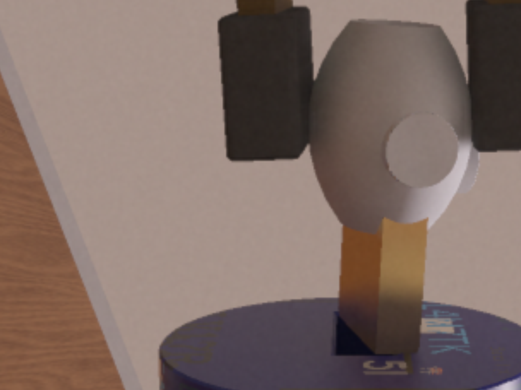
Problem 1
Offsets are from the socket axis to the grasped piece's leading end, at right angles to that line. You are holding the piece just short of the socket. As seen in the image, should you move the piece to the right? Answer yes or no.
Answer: No
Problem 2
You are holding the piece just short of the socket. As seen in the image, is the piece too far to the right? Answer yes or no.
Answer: Yes
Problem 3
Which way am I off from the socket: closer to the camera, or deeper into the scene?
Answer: Closer to the camera.
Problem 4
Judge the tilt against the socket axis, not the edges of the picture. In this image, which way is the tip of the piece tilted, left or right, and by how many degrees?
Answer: Left, 3 degrees
